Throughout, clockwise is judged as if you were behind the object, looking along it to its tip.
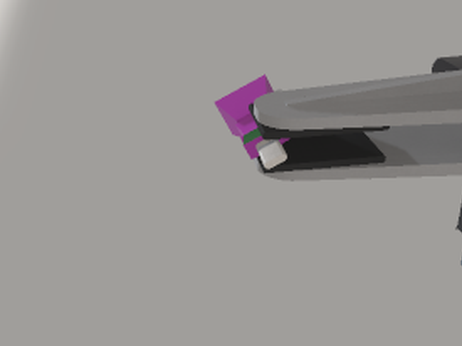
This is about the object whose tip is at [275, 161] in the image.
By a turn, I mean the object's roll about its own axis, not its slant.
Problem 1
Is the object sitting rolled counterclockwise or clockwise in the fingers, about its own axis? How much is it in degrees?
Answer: clockwise, 26°
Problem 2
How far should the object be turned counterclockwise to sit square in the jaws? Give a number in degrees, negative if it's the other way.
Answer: 26
